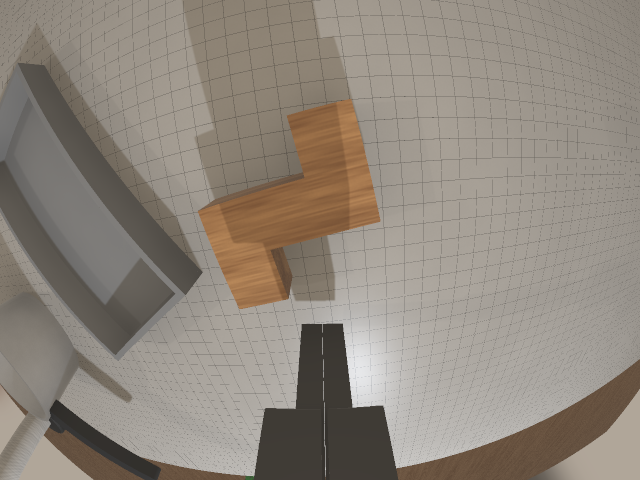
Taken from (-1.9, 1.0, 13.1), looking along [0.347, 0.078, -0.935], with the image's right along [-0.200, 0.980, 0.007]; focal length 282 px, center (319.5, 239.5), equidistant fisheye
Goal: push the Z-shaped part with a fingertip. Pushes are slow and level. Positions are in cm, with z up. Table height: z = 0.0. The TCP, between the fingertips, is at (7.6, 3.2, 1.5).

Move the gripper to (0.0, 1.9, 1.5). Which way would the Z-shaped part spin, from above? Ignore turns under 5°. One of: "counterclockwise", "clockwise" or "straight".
counterclockwise

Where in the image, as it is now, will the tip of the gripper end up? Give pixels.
(329, 186)

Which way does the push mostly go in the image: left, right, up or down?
up

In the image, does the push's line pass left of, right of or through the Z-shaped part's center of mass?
Right of it

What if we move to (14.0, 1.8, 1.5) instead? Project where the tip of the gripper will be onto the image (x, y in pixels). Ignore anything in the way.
(282, 399)

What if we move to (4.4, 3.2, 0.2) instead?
(334, 269)

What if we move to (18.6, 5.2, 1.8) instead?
(319, 440)

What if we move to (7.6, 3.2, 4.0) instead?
(323, 367)

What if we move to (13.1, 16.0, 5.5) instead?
(490, 440)

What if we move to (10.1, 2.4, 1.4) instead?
(300, 362)

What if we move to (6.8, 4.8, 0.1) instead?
(353, 311)
